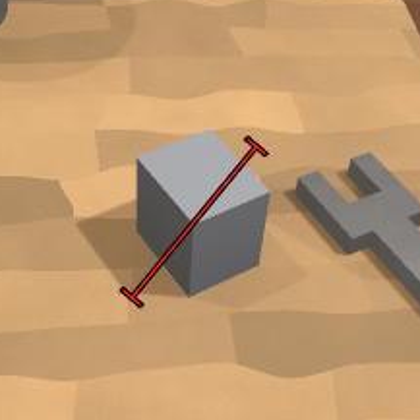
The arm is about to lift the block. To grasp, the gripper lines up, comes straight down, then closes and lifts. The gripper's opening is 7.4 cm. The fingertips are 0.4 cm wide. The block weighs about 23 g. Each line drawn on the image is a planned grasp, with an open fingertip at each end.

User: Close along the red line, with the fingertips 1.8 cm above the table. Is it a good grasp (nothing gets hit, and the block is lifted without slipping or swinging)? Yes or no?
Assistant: Yes
